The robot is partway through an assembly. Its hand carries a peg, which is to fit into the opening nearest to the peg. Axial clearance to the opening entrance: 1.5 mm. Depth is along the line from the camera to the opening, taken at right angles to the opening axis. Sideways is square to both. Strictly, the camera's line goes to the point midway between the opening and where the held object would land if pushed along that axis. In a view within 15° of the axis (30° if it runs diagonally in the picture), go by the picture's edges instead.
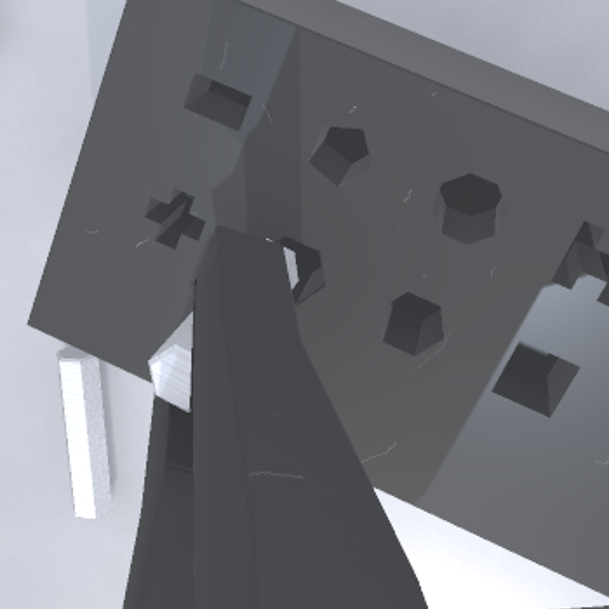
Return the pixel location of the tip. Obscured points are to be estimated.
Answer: [272, 265]
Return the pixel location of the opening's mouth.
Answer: [291, 270]
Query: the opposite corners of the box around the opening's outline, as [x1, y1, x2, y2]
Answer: [259, 239, 322, 301]
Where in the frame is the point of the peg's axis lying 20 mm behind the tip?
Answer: [231, 316]
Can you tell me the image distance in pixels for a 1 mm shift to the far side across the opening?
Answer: 5.7
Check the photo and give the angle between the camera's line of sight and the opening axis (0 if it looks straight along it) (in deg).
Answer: 23
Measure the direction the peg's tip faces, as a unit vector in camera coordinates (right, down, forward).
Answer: [0.36, -0.38, 0.85]
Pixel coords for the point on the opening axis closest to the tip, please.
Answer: [289, 273]
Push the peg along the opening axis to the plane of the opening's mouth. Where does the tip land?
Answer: [274, 262]
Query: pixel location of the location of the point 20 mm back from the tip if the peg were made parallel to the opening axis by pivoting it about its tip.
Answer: [243, 311]
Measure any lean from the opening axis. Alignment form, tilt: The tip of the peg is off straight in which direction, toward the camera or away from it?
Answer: The tip is off straight by 5° toward the camera.
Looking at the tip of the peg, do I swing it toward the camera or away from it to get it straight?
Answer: Away
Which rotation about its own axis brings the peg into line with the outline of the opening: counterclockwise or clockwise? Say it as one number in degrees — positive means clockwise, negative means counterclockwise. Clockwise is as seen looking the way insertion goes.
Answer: -1
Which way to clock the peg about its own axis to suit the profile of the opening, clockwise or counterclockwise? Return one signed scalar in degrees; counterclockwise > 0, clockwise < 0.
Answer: 1
